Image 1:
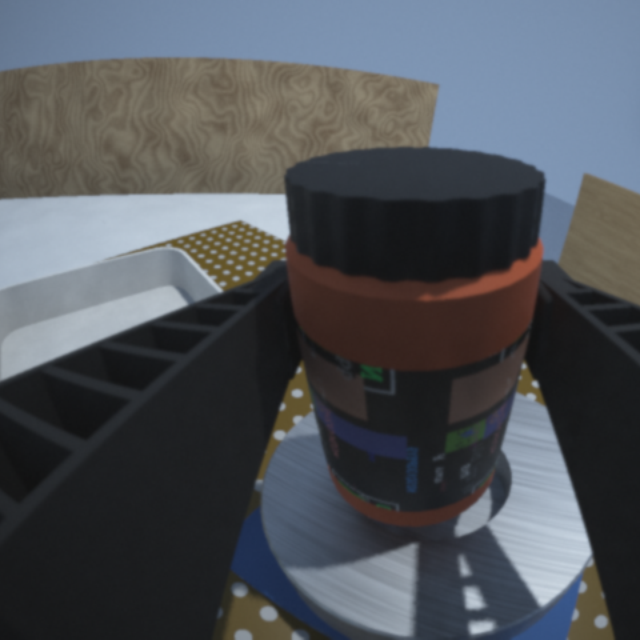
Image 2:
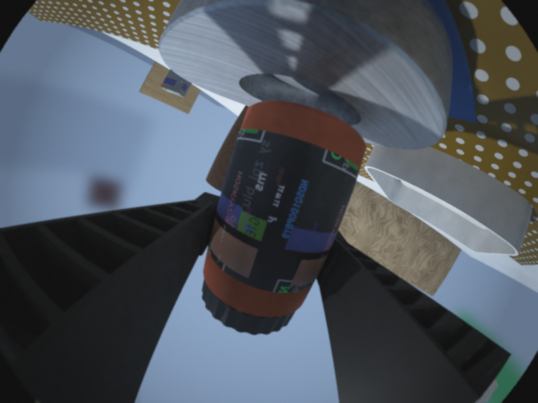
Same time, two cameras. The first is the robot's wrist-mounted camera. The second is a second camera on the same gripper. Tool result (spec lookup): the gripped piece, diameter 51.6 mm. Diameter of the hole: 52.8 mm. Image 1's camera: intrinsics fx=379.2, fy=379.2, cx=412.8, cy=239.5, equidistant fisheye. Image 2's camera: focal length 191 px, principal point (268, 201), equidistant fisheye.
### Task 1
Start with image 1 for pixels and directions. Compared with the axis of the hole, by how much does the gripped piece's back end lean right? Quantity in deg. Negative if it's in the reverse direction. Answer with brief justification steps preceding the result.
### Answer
Leading end at (411, 456)
50 mm back along its center line: (413, 330)
If it were straight, that would be at (411, 319)
The difference has a component of 2.7 px right
At about 4.25 px/mm, that's 2.7 / 4.25 = 0.6 mm
Its back end leans asin(0.6 / 50) = 1° that way, so its leading end points left
Answer: 1
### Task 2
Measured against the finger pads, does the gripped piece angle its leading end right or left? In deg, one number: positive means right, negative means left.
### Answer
-1
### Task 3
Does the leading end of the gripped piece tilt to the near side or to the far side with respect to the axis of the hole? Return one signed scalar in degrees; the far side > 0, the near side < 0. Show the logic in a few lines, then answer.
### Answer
Leading end at (411, 456)
50 mm back along its center line: (413, 330)
If it were straight, that would be at (411, 319)
The difference has a component of 10.1 px to the near side
At about 2.08 px/mm, that's 10.1 / 2.08 = 4.9 mm
Its back end leans asin(4.9 / 50) = 6° that way, so its leading end points to the far side
Answer: 6
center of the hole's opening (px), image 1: (431, 472)
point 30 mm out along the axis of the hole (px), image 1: (434, 407)
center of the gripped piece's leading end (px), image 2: (307, 126)
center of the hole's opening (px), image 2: (299, 102)
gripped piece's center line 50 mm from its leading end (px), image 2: (271, 235)
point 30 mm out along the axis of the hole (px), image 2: (277, 168)
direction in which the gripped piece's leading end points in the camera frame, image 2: [0.31, -0.94, -0.18]
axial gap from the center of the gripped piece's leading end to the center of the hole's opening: 8.8 mm
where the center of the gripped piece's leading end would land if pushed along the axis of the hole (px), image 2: (313, 107)
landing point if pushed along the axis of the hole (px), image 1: (411, 473)
